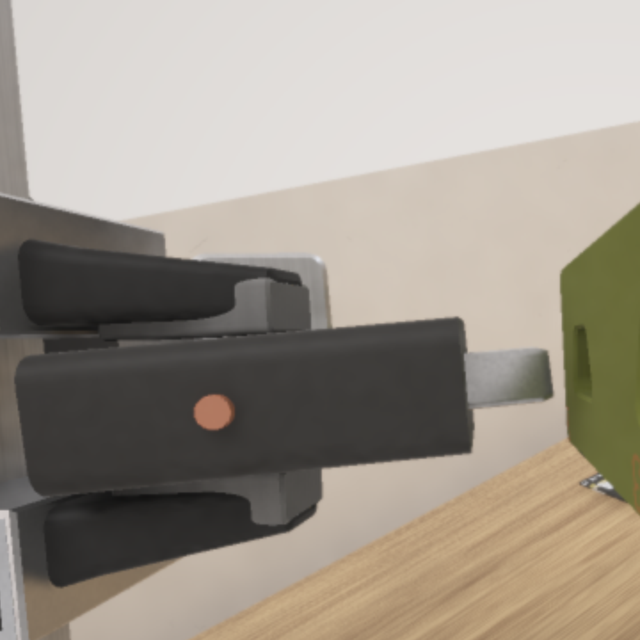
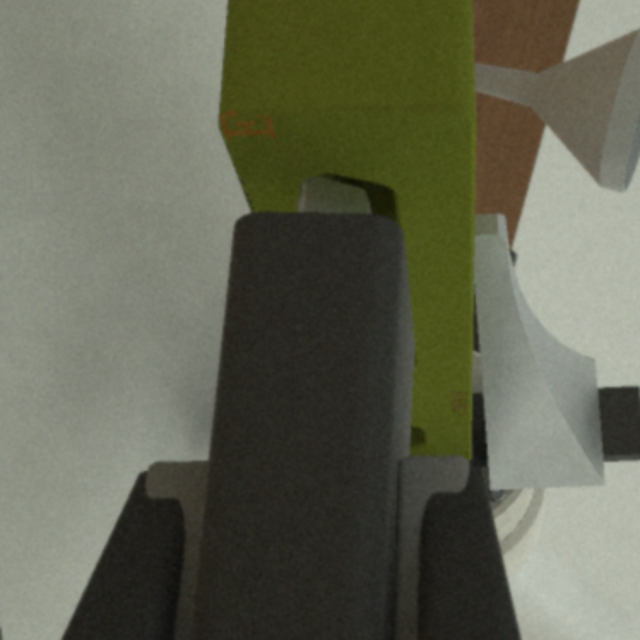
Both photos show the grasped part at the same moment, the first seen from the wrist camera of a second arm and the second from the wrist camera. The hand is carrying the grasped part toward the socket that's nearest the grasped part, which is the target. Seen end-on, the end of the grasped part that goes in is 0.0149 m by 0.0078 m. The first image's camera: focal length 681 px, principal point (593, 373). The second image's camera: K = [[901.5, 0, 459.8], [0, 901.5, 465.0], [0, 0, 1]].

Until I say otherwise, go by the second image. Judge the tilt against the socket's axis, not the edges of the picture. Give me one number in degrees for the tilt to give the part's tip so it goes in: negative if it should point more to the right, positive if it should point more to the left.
+3°

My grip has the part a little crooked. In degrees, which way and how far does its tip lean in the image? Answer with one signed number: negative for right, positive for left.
-3°

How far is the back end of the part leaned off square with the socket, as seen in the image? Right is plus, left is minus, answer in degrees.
-3°

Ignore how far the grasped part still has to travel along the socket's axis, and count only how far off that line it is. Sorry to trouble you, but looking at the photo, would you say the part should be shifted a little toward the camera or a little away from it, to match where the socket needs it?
away

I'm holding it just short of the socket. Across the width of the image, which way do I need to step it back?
To the right.

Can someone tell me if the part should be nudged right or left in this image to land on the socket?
It should be nudged right.

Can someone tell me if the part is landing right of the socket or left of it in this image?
It's landing left of it.
